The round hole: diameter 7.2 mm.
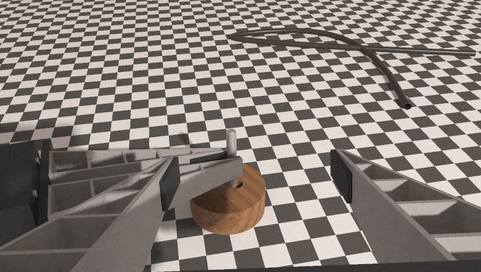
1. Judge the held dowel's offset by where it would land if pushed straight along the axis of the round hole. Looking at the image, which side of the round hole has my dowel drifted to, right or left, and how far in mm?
Left, 3.0 mm
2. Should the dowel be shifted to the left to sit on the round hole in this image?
No
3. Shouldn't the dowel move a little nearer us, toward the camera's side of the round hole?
No
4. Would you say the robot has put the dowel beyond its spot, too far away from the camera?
No
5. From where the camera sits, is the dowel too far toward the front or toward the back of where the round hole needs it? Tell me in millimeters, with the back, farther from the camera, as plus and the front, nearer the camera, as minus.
-3.4 mm
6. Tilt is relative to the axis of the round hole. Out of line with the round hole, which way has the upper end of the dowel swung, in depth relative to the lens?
Away from the lens
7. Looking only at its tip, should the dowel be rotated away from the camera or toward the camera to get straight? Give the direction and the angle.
Away from the camera, 7°
